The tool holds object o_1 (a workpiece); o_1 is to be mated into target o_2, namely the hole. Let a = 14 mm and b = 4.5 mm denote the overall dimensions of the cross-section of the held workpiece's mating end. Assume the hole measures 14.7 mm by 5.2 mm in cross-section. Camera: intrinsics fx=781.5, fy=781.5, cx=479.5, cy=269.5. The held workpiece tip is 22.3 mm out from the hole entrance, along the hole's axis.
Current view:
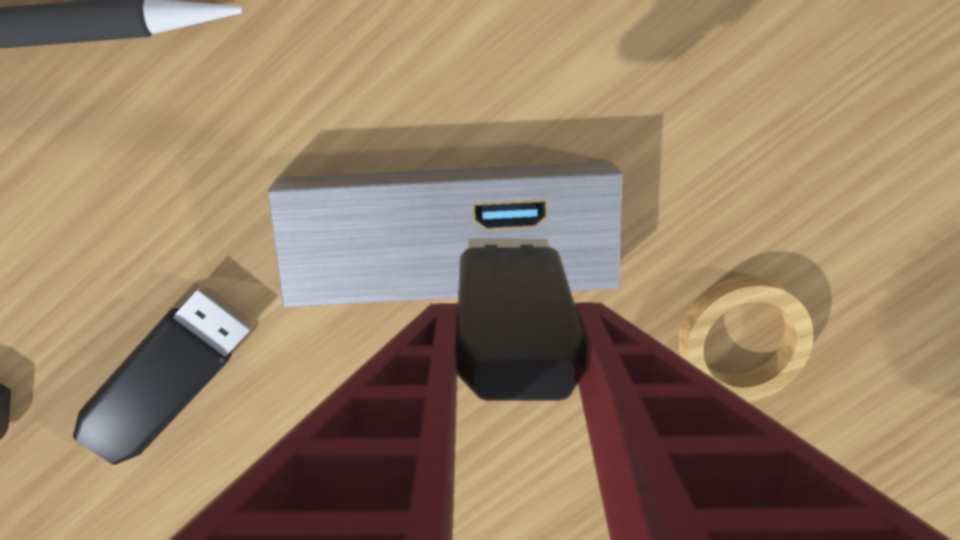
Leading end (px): (507, 250)
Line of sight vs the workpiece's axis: 20 degrees
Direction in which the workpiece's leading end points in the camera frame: [-0.01, -0.36, 0.93]
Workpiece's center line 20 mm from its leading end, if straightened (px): (520, 291)
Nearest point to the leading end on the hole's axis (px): (522, 250)
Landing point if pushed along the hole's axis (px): (497, 214)
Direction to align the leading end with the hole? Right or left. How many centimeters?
Right, 0.26 cm
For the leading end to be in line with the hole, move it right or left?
Right
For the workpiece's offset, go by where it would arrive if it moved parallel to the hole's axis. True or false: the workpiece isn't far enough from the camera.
True
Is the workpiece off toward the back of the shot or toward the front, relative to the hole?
Toward the front
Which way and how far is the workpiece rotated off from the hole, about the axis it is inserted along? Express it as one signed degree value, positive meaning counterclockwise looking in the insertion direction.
-2°
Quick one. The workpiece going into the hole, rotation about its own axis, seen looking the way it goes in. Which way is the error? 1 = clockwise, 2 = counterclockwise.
1
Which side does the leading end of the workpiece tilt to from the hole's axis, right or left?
Right
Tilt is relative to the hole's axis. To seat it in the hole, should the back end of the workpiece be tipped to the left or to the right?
right
